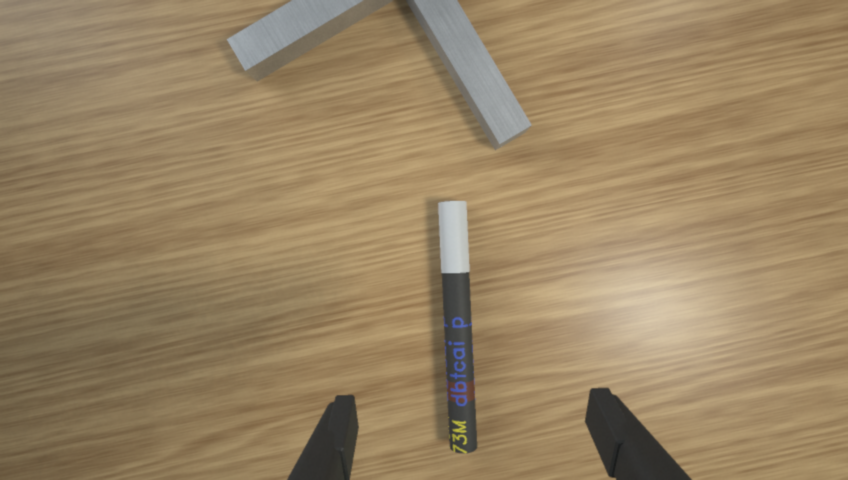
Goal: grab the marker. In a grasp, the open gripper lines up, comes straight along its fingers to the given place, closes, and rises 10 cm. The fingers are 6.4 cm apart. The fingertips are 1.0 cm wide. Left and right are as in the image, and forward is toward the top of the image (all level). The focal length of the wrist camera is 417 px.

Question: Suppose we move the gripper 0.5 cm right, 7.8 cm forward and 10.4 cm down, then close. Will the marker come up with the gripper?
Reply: No
